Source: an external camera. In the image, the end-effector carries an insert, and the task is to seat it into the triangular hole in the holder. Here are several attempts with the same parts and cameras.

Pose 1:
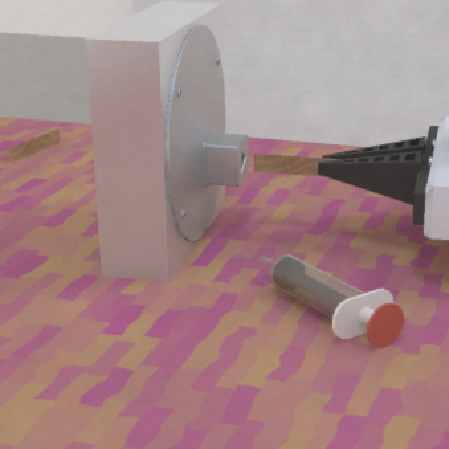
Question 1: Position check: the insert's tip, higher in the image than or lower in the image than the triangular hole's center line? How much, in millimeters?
0.0 mm
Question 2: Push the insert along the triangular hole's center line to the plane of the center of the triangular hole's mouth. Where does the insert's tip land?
[243, 160]
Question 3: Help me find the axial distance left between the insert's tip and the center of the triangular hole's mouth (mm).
7.0 mm

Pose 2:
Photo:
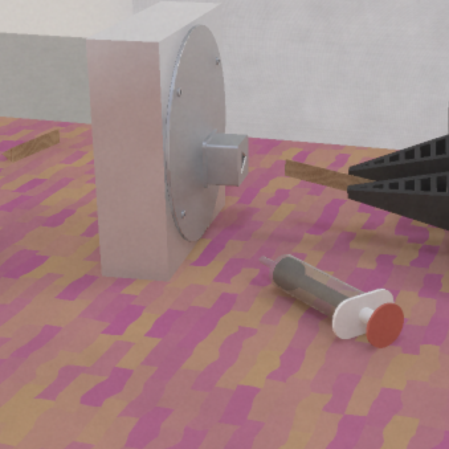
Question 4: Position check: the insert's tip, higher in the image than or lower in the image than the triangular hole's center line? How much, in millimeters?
Lower, 1.0 mm
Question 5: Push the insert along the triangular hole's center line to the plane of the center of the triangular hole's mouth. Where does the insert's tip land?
[244, 162]
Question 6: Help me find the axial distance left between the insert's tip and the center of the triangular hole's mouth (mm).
24.8 mm
